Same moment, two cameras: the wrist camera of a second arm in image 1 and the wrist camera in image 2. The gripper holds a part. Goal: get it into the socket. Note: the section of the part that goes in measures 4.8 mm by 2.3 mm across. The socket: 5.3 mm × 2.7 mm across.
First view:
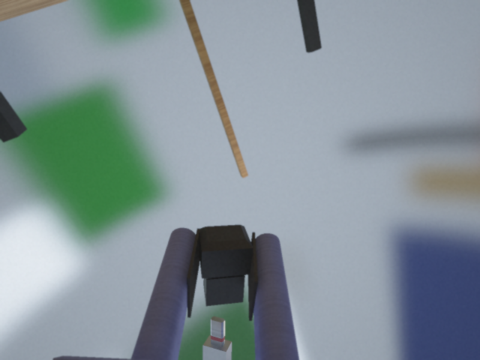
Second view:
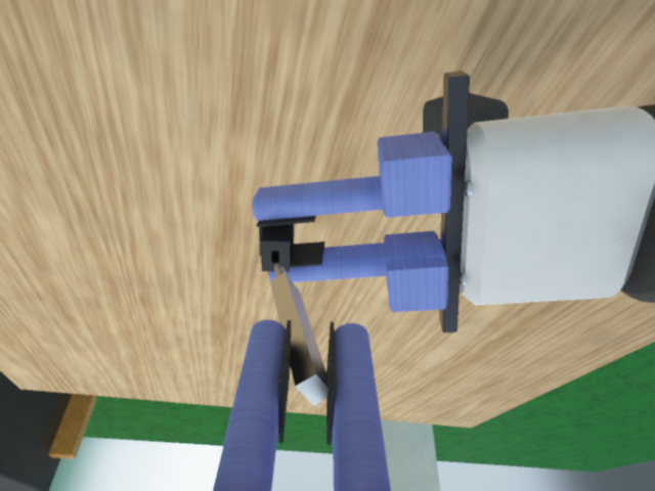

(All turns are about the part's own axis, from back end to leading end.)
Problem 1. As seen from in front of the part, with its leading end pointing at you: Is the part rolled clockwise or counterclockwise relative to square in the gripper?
clockwise
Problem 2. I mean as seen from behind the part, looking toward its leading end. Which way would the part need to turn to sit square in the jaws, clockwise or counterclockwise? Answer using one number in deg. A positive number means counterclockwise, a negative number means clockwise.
-31
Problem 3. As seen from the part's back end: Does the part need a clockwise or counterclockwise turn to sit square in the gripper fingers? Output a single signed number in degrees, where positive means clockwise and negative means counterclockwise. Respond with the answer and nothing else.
31
